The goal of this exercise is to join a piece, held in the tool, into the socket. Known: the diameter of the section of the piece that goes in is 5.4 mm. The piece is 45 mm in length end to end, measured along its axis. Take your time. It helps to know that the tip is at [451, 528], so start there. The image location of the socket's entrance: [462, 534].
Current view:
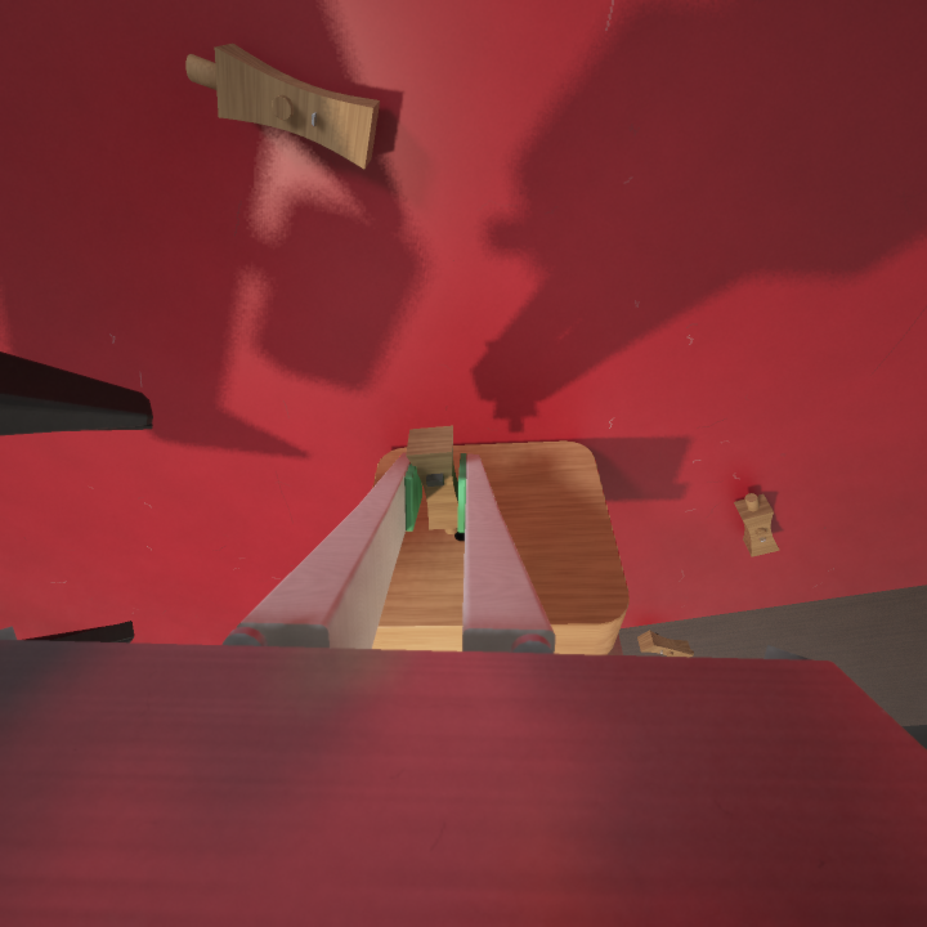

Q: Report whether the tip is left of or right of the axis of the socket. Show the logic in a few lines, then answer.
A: Tip at [451, 528], socket at [462, 534]
Gap along the axis ≈ 6.1 mm
Pushed straight in, it lands at [453, 538]
Its miss has a component of 9.4 px left
Scale that way ≈ 2.62 px/mm
Offset = 9.4 / 2.62 = 3.6 mm
Final answer: left
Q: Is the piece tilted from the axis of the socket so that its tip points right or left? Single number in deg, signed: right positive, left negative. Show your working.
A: Tip at [451, 528]
30 mm back along its center line: [438, 474]
If it were straight, that would be at [443, 473]
The difference has a component of 4.9 px left
At about 3.08 px/mm, that's 4.9 / 3.08 = 1.6 mm
Its tail end leans asin(1.6 / 30) = 3° that way, so its tip points right
Final answer: 3
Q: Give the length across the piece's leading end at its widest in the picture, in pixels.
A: 14 px
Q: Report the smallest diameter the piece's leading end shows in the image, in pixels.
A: 11 px
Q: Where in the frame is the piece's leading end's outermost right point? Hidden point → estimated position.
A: [458, 527]
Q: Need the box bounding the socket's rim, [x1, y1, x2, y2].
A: [454, 528, 470, 541]
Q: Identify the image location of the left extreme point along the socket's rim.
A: [454, 536]
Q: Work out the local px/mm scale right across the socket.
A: 2.6
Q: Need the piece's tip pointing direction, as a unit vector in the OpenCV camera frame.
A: [0.13, 0.69, 0.71]
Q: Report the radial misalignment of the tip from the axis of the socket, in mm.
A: 3.7 mm
